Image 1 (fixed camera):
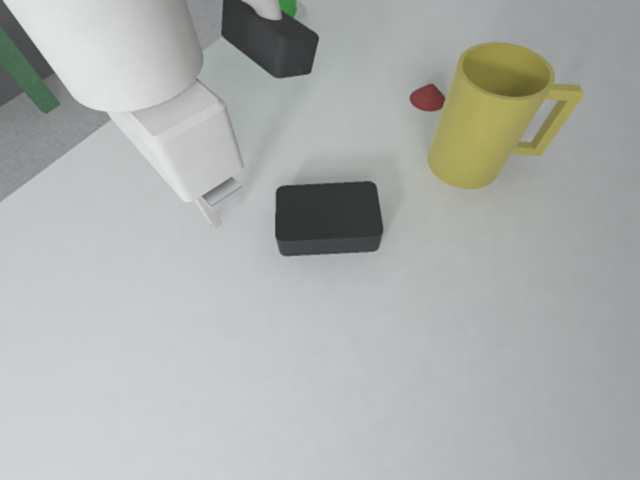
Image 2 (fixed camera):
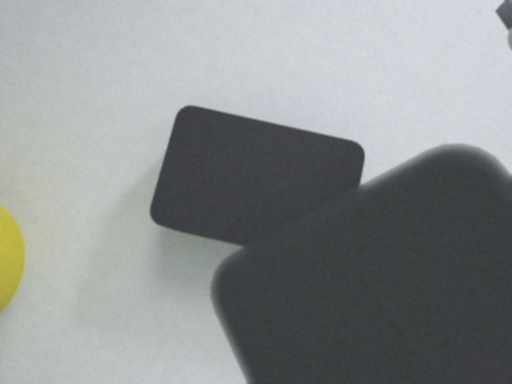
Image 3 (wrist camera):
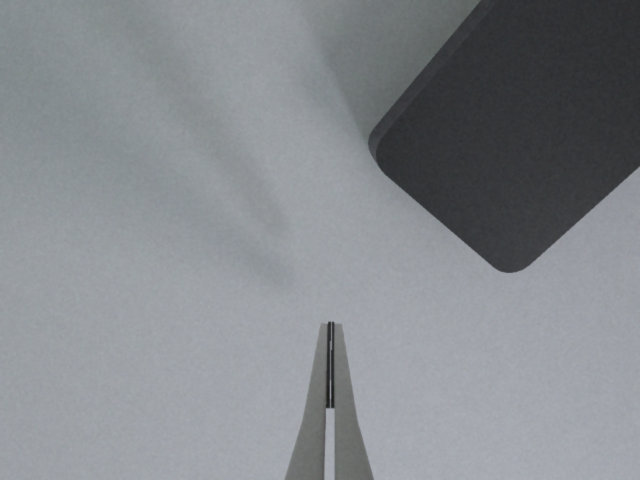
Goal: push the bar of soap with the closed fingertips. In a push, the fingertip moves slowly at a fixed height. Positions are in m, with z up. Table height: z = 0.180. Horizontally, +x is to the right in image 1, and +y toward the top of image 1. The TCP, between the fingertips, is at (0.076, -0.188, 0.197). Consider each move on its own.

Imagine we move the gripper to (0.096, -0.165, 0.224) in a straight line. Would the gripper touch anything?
No.

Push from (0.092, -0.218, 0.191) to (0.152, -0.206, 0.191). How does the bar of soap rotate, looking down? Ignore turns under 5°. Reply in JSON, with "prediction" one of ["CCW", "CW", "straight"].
{"prediction": "CCW"}

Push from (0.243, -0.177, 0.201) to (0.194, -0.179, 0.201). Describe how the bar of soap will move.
It slides along with almost no turn.

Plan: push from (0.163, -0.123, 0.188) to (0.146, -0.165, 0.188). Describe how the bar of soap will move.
It slides, and turns counterclockwise by about 20° (seen from above).

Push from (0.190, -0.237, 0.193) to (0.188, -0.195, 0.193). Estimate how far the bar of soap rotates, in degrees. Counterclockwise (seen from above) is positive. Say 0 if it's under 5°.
14

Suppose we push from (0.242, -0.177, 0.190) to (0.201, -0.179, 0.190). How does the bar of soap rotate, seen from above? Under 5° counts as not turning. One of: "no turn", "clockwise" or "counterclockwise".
no turn

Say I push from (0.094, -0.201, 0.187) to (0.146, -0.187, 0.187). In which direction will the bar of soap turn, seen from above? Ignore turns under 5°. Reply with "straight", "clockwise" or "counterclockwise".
straight

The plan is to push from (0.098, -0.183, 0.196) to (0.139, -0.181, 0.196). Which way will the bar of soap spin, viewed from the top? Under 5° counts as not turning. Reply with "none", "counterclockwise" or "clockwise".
none

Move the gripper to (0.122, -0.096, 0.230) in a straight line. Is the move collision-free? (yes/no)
yes

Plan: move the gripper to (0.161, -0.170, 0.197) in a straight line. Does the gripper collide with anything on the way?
Yes

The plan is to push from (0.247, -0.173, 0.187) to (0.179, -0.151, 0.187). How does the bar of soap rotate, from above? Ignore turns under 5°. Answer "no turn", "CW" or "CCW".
CCW

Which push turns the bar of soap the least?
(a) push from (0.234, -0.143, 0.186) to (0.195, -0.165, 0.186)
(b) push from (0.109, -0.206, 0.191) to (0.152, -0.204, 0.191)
(a)

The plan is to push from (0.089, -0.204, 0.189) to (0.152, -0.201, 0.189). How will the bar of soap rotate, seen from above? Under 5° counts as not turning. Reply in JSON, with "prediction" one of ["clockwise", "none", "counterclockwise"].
{"prediction": "counterclockwise"}

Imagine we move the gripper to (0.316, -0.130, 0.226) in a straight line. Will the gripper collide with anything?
Yes.

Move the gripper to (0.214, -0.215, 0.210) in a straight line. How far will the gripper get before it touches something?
About 0.048 m
